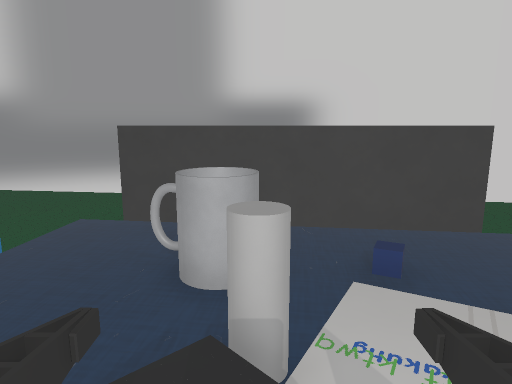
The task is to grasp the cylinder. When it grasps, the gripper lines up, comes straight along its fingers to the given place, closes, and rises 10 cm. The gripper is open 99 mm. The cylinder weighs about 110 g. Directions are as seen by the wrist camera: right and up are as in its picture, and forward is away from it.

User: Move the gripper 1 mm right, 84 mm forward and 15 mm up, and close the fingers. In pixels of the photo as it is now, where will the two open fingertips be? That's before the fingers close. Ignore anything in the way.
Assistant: [168, 238] and [348, 238]

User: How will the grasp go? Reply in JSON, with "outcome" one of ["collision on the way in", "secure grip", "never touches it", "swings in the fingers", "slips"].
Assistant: {"outcome": "never touches it"}
